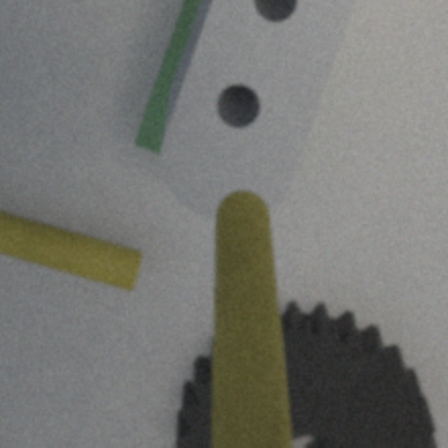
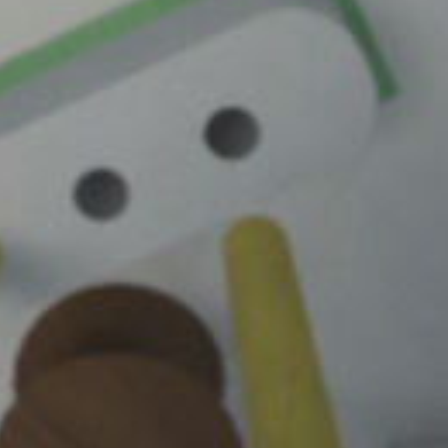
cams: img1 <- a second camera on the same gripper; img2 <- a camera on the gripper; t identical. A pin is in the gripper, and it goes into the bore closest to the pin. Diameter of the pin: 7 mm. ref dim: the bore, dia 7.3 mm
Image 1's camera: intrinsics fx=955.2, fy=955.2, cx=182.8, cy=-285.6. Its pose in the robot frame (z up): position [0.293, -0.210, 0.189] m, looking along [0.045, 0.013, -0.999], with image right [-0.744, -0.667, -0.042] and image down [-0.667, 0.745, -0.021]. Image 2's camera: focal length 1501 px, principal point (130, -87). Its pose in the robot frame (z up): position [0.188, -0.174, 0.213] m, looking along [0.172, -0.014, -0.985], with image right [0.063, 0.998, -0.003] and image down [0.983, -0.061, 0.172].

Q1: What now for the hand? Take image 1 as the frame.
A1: It's lined up and straight, so guide it straight in.
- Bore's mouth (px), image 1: (238, 106)
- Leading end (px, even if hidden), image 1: (242, 216)
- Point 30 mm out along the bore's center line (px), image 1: (241, 192)
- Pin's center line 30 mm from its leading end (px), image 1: (249, 371)
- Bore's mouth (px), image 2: (232, 133)
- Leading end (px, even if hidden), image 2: (254, 245)
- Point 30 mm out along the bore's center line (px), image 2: (249, 221)
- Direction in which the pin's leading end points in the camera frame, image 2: [0.00, -0.17, 0.99]
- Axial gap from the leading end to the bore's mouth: 36.6 mm
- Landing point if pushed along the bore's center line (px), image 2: (231, 133)
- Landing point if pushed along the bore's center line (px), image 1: (238, 106)
